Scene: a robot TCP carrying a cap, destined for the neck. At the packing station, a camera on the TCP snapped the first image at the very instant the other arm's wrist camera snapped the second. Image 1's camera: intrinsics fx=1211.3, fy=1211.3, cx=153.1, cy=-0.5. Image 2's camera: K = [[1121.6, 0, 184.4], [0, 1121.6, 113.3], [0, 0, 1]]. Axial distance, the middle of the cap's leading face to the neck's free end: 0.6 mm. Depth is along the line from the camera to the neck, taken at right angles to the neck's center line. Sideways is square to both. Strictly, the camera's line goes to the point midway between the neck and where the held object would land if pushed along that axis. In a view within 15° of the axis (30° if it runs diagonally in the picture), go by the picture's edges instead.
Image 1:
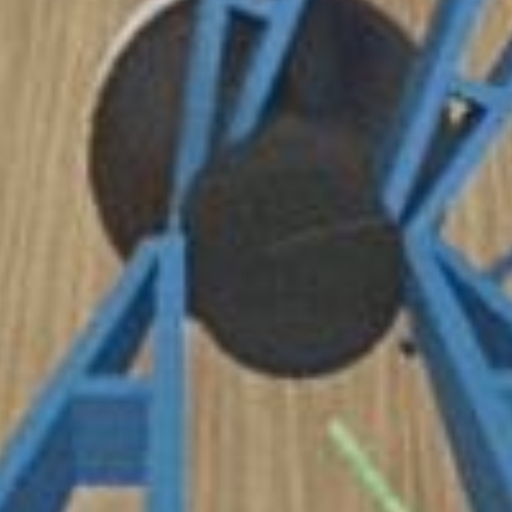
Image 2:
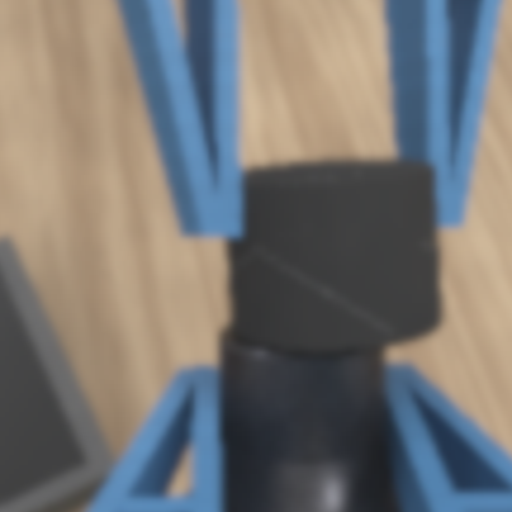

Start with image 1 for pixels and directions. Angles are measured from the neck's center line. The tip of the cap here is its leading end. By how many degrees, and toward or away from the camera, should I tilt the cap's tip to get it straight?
2 degrees, away from the camera.
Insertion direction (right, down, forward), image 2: [0.02, 1.00, 0.07]
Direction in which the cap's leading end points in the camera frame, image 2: [0.07, 1.00, 0.06]
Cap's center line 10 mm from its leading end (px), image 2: (330, 228)
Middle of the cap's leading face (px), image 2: (335, 324)
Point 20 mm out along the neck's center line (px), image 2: (298, 138)
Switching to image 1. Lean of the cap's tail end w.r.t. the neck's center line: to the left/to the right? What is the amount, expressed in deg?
2 degrees right
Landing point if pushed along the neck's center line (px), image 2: (336, 330)
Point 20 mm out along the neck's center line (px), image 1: (335, 293)
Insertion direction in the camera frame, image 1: [-0.02, -0.11, 0.99]
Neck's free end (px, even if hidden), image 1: (305, 230)
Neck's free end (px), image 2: (301, 331)
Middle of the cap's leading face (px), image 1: (275, 224)
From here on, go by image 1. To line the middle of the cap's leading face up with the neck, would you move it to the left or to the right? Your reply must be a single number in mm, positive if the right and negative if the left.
2.8
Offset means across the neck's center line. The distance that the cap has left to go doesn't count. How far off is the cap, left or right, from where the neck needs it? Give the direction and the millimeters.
2.8 mm left
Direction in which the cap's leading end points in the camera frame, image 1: [-0.06, -0.13, 0.99]
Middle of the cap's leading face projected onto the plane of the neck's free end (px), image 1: (274, 222)
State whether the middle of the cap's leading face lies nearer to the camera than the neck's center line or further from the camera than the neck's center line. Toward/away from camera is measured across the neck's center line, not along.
Nearer
